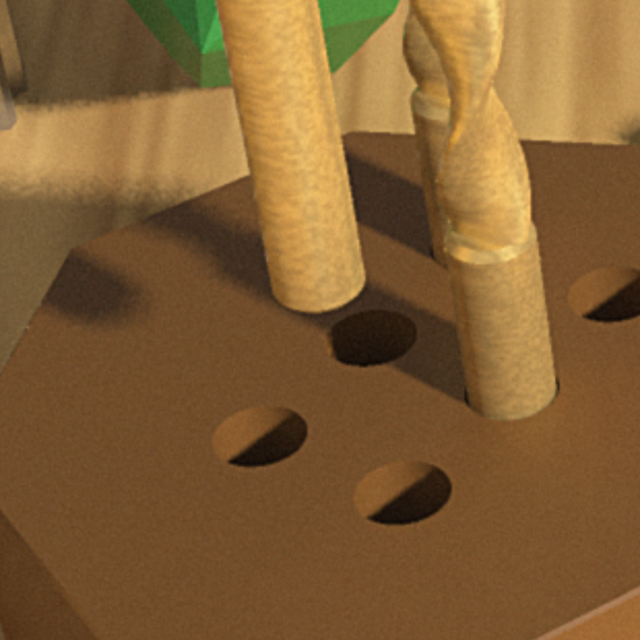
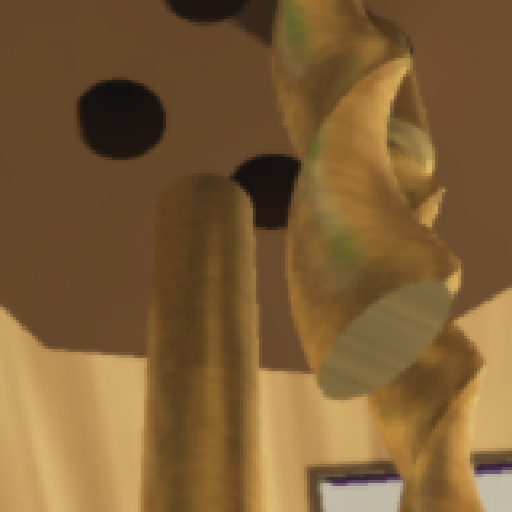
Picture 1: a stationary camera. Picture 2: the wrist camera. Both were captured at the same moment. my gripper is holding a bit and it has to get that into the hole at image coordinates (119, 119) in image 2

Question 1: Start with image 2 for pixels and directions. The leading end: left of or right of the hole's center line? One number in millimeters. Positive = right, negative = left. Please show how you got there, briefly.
Leading end at [203, 208], hole at [119, 119]
Gap along the axis ≈ 15.1 mm
Pushed straight in, it lands at [204, 112]
Its miss has a component of 83.8 px right
Scale that way ≈ 11.38 px/mm
Offset = 83.8 / 11.38 = 7.4 mm
Final answer: 7.4

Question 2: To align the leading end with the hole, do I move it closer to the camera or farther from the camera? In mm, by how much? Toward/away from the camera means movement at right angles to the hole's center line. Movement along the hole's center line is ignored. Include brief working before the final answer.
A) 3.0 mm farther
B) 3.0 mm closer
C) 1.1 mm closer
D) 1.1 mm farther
Image 2: leading end at [203, 208], hole at [119, 119]
Image 1: leading end at [320, 290], hole at [260, 436]
Let g be the gap along the axis, d the offset away from image 2's camera, and s the offset to the right in image 2
s ≈ 7.4 mm
In image 2 it looks 6.3 mm out along the axis: 0.51 g + 0.86 d - 0.05 s = 6.3
In image 1 it looks 10.8 mm out along the axis: 0.79 g - 0.58 d - 0.22 s = 10.8
Solving: g = 14.9 mm, d = -1.1 mm
Final answer: D
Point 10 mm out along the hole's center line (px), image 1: [240, 344]
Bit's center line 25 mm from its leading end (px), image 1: [272, 33]
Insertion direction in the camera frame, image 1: [0.07, 0.76, 0.64]
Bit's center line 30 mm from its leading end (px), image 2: [202, 479]
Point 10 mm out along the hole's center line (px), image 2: [113, 181]
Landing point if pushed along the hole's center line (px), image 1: [346, 430]
